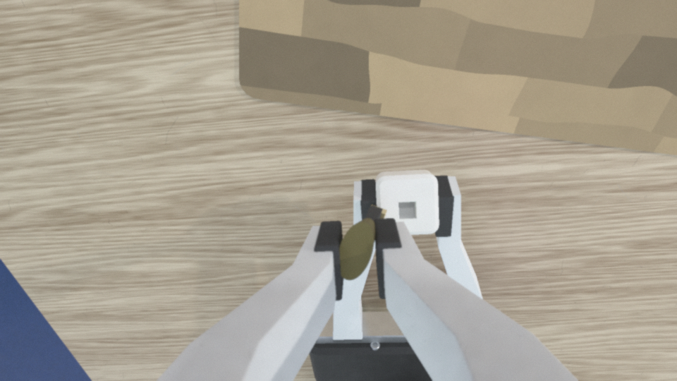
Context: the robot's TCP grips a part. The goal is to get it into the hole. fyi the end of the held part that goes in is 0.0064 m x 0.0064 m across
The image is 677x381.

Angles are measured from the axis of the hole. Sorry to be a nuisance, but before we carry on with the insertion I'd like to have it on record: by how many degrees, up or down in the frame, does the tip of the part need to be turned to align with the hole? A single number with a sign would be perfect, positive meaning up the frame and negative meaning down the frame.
+2°
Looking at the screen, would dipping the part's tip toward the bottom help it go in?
No
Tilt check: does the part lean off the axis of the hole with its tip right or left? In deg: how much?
right, 6°
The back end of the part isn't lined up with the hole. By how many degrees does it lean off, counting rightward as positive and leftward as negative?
-6°
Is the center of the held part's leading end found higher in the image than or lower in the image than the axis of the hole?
lower
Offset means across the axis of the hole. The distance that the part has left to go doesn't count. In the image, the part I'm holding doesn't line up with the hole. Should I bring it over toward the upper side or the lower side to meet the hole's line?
upper
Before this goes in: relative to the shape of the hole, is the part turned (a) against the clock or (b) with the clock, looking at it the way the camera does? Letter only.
b
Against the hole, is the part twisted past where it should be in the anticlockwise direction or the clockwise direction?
clockwise
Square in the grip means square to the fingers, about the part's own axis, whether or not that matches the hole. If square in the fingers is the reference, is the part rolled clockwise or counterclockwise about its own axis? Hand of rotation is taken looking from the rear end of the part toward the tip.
clockwise
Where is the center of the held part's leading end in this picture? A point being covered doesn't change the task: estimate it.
(377,214)
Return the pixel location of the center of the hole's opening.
(407,210)
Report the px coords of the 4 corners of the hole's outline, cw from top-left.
(398,202), (415,201), (416,218), (399,219)
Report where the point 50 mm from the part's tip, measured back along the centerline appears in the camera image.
(359,245)
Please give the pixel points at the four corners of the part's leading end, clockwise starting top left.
(371,204), (387,209), (382,224), (367,219)
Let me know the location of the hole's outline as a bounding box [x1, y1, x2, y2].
[398, 201, 416, 219]
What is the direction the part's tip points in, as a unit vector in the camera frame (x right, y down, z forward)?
[0.20, -0.11, 0.97]
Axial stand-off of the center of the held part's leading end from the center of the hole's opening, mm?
Unclear from nearly end-on: probably 0 to 14 mm. A side view would help.
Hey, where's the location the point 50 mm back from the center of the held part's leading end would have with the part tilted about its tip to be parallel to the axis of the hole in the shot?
(378,253)
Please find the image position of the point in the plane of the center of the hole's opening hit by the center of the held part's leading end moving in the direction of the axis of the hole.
(377,214)
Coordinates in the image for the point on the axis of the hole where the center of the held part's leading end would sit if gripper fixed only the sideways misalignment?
(407,211)
